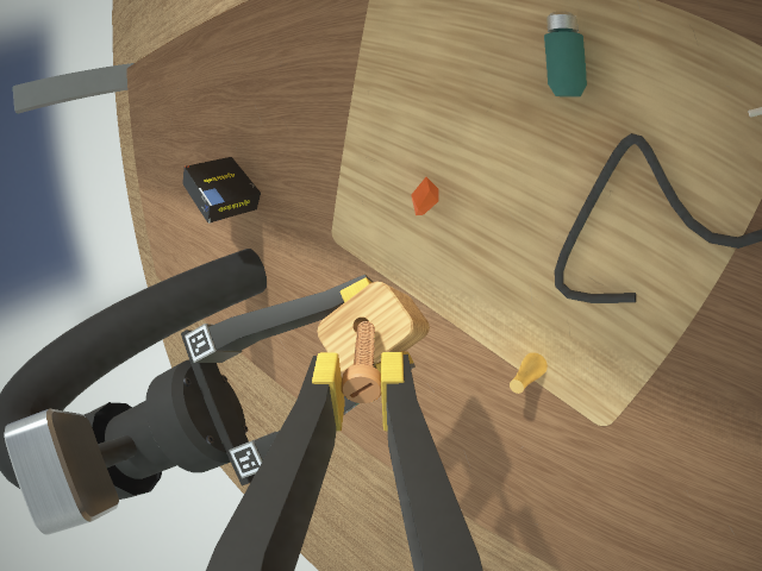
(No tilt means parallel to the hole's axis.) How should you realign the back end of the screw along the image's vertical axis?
Tilt it up

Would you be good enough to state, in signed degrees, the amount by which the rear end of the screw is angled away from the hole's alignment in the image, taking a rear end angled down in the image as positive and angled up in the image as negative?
+35°

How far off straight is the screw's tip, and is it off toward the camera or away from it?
15°, away from the camera

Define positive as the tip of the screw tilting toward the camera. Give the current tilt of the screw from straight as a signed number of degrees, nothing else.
-15

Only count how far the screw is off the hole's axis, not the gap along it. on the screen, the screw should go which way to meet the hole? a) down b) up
b

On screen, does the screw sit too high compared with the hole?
No

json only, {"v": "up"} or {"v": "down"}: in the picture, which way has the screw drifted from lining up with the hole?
{"v": "down"}

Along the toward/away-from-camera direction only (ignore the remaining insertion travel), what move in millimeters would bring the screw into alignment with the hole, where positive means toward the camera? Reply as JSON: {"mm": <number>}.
{"mm": -3.6}

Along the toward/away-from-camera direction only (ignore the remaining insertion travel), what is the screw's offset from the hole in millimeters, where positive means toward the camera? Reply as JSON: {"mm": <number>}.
{"mm": 3.6}

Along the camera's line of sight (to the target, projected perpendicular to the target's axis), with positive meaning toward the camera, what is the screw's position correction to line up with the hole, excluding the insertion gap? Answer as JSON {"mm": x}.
{"mm": -3.6}
